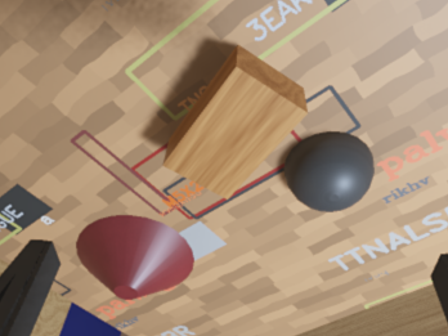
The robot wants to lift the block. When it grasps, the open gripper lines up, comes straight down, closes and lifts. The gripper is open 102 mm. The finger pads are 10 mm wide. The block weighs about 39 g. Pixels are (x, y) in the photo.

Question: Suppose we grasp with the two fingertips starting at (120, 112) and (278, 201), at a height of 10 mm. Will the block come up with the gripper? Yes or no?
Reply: Yes
